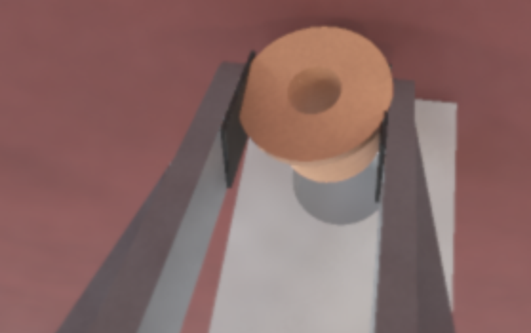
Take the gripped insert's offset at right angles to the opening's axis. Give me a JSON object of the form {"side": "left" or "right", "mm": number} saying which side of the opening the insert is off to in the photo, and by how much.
{"side": "left", "mm": 2}
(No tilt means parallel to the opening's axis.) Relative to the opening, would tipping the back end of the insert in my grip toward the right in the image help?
Yes
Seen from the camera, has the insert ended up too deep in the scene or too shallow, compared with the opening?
Too deep
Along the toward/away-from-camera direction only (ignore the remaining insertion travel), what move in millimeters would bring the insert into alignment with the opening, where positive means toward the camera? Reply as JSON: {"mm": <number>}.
{"mm": 4}
